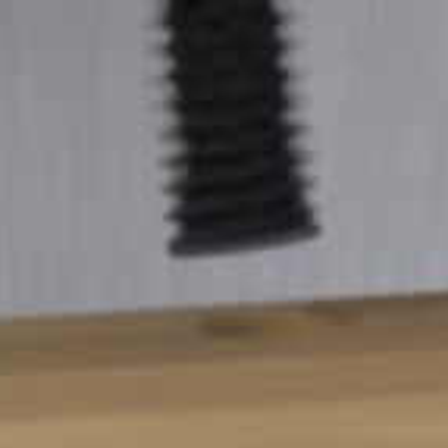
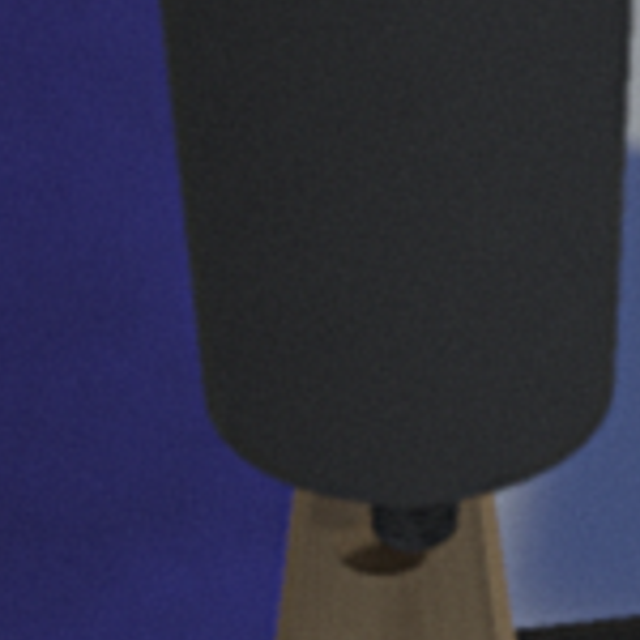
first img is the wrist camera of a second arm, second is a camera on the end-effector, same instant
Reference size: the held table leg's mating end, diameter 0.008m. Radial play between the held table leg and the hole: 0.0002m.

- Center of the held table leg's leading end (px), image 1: (244, 246)
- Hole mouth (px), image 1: (287, 322)
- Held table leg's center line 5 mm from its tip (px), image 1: (234, 140)
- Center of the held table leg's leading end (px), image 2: (415, 522)
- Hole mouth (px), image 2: (382, 542)
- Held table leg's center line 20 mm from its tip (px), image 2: (408, 329)
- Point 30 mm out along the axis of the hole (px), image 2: (390, 236)
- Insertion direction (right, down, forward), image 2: [-0.05, 0.88, 0.48]
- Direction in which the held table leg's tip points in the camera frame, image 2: [0.01, 0.83, 0.56]
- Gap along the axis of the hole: 4.3 mm
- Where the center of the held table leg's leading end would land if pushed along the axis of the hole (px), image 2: (413, 561)
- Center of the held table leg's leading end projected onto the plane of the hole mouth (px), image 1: (244, 335)
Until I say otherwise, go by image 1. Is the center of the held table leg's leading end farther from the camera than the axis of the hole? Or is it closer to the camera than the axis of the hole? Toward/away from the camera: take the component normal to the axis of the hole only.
Closer
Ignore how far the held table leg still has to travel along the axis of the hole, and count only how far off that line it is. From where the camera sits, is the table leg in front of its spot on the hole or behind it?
in front
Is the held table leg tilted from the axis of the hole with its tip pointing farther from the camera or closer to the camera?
Closer
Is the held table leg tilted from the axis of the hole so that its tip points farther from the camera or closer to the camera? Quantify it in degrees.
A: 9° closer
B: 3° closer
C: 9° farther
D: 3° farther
B
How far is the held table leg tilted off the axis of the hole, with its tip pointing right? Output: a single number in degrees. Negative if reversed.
5
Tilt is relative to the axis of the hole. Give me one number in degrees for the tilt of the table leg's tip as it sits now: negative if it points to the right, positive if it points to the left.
-5°
